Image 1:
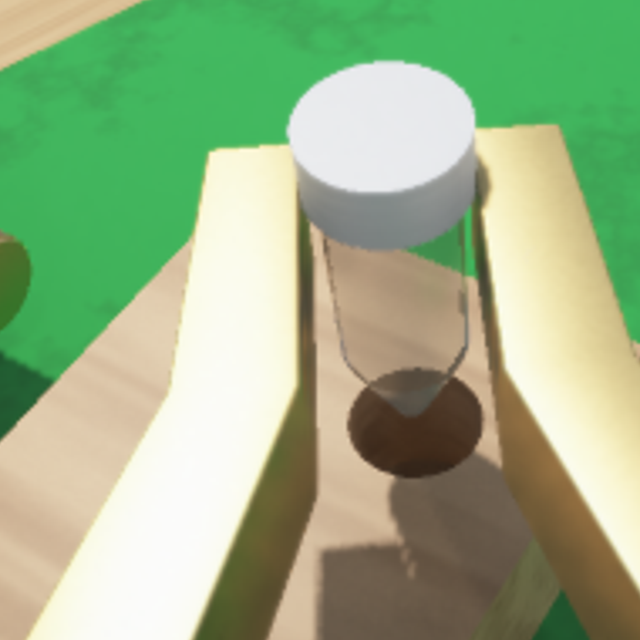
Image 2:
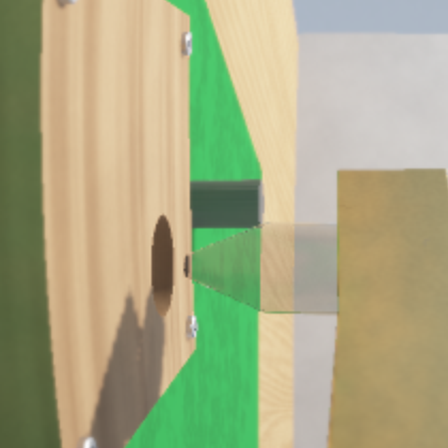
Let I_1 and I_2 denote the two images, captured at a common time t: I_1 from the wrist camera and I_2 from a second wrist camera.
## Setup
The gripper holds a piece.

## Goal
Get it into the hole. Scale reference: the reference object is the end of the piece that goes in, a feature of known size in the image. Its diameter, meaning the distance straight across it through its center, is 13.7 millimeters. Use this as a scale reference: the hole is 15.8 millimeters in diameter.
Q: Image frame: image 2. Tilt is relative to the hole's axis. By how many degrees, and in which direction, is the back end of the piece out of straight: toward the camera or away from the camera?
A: 3°, toward the camera
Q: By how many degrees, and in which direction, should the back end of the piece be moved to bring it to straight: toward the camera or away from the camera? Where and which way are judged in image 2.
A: 3°, away from the camera
